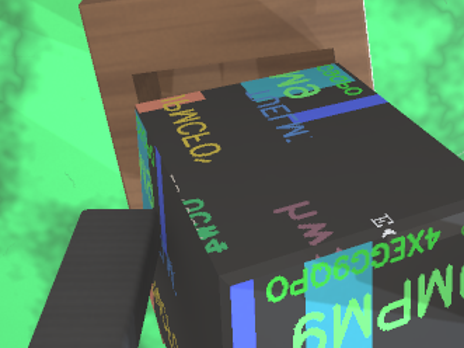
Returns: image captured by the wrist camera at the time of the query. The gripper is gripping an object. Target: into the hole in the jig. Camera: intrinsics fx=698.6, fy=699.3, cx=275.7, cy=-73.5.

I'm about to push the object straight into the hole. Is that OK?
No. Swing the object's rear end 23° left and 7° away from the camera, pivoting on its leading end. Turn it 8° counterclockwise, as seen from its rear end. Shift the object 1.0 mm away from the camera. Then push it straight in.

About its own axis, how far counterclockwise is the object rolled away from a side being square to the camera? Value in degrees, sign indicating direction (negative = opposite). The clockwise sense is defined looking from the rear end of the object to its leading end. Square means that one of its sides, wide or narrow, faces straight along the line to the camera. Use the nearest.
-27
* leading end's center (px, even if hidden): (244, 176)
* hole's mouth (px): (248, 148)
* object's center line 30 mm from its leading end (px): (326, 297)
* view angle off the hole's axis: 35°
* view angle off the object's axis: 37°
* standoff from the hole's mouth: 9.1 mm
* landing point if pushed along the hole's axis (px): (247, 143)
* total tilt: 24°
